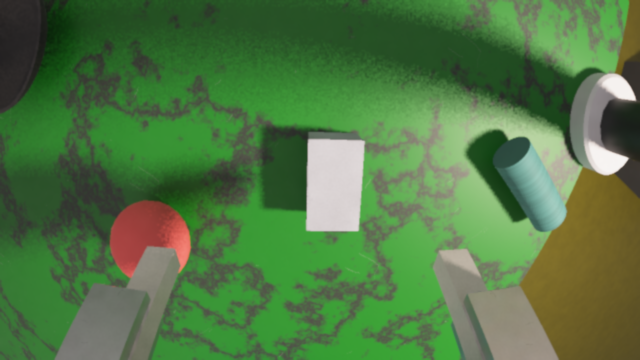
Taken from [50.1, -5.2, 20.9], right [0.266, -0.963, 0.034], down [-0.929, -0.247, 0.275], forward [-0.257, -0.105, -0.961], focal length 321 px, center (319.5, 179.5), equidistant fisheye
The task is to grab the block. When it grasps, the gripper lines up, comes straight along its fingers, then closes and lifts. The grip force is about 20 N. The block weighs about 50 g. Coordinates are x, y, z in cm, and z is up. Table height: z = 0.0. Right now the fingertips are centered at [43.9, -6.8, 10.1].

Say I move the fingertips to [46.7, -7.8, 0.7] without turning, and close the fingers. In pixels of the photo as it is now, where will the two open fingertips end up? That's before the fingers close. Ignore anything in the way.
[252, 150] and [412, 153]

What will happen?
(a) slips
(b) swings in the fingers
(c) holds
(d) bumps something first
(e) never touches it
c
